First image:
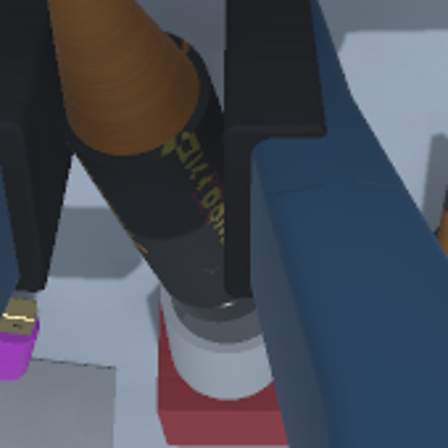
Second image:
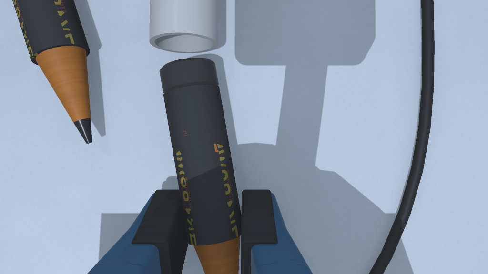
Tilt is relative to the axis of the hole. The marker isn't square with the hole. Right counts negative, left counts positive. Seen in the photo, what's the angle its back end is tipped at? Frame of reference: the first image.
10°
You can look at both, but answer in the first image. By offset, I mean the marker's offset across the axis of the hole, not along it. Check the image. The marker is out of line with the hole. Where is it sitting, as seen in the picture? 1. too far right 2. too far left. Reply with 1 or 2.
2
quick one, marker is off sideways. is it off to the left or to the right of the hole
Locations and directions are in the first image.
to the left
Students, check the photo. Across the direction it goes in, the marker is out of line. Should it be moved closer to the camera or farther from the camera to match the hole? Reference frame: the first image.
Closer
